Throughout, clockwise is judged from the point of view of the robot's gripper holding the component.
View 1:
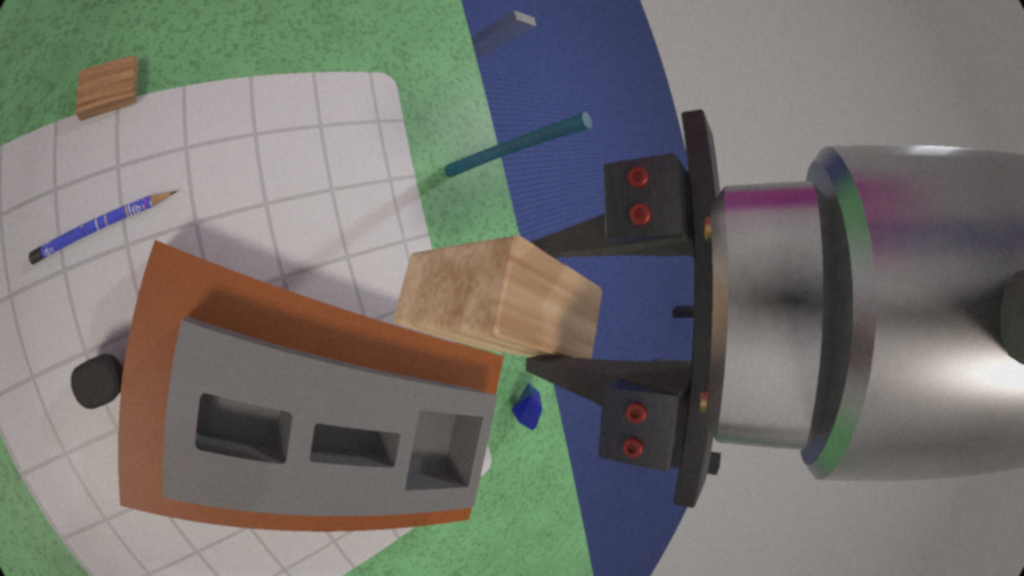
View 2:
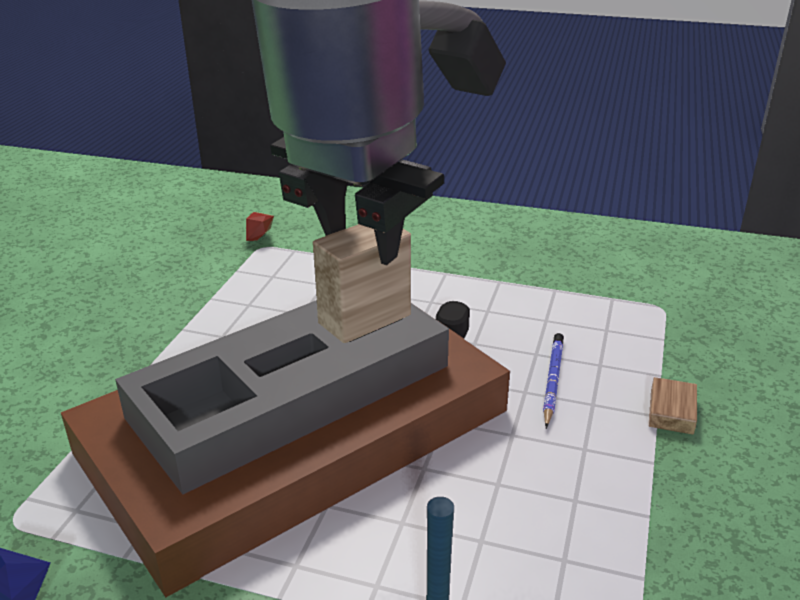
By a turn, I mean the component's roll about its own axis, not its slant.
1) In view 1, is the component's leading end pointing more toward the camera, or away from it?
away
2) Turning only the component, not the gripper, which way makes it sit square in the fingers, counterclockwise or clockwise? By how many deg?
17° counterclockwise
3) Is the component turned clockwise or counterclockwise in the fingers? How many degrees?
17° clockwise
